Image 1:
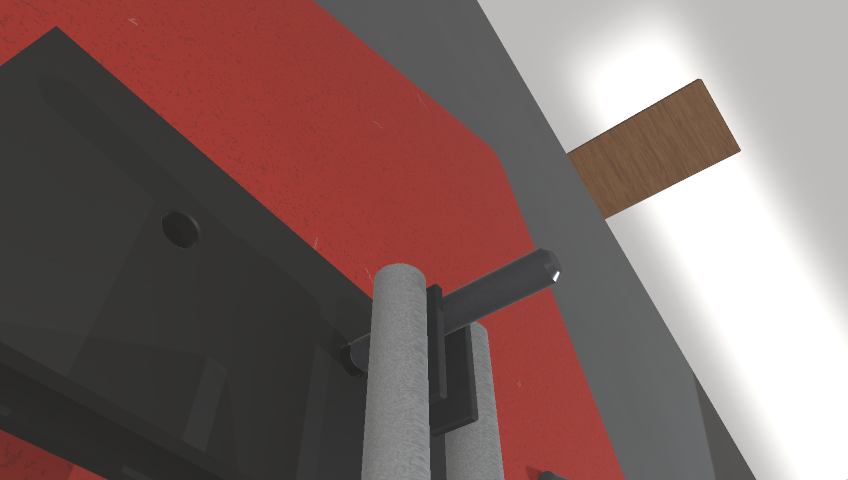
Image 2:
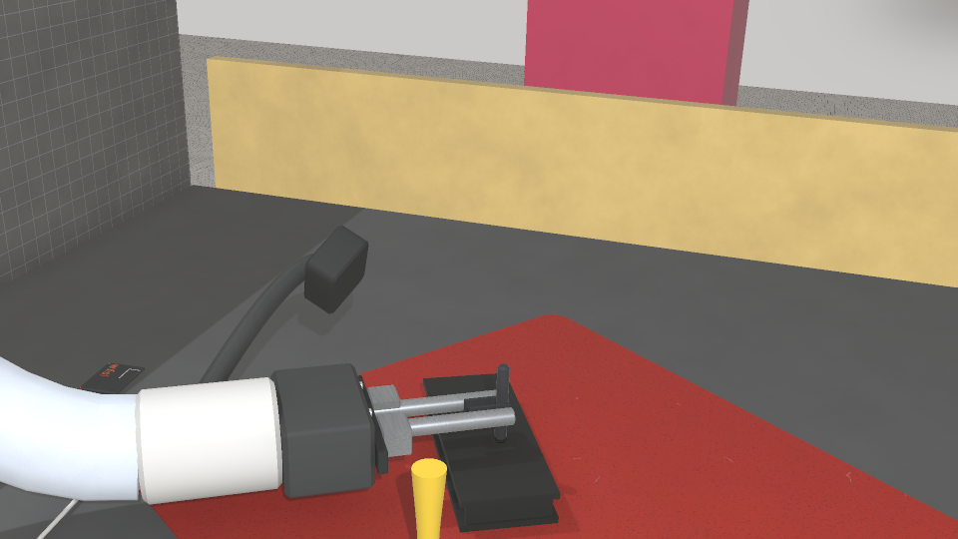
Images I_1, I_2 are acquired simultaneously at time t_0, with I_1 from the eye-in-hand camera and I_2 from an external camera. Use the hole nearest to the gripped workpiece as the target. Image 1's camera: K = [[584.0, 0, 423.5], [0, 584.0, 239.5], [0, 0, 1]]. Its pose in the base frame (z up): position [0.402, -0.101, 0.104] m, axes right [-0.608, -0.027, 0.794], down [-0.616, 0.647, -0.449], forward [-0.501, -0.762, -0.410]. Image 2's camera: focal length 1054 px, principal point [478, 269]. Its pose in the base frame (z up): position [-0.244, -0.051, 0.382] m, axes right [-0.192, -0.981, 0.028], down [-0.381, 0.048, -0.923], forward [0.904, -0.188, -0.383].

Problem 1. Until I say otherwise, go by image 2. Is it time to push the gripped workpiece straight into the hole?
Yes. It's lined up and straight, so slide it straight in.
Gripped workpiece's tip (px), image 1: [357, 357]
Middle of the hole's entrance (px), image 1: [352, 359]
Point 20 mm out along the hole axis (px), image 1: [419, 327]
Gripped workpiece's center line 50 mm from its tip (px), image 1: [544, 267]
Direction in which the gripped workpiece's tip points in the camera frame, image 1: [-0.80, 0.45, 0.41]
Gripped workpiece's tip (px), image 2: [500, 437]
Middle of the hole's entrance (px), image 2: [500, 439]
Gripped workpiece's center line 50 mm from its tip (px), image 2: [503, 368]
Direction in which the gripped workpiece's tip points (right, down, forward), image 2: [-0.03, 0.92, 0.39]
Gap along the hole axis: 1.5 mm
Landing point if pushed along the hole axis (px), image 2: [500, 439]
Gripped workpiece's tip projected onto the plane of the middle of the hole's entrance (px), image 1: [352, 360]
